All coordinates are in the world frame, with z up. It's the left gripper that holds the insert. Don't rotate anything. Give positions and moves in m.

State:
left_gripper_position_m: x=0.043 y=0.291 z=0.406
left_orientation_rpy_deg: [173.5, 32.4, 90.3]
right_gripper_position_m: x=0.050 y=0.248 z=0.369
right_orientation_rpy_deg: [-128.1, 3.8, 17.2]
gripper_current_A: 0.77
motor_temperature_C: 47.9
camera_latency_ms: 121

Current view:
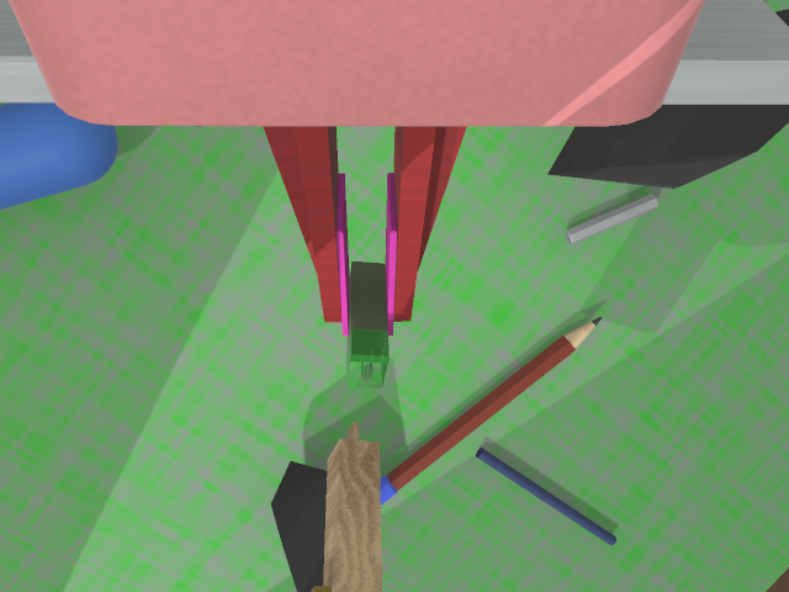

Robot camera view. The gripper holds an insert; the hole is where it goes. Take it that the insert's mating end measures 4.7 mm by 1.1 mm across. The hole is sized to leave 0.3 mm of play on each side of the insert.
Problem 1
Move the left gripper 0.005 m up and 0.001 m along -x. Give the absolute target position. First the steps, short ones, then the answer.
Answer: Now at x=0.043 y=0.291 z=0.406
Move by x=-0.001 y=0.000 z=0.005
x: 0.043 - 0.001 = 0.042
y: 0.291 + 0.000 = 0.291
z: 0.406 + 0.005 = 0.411
=> x=0.042 y=0.291 z=0.411
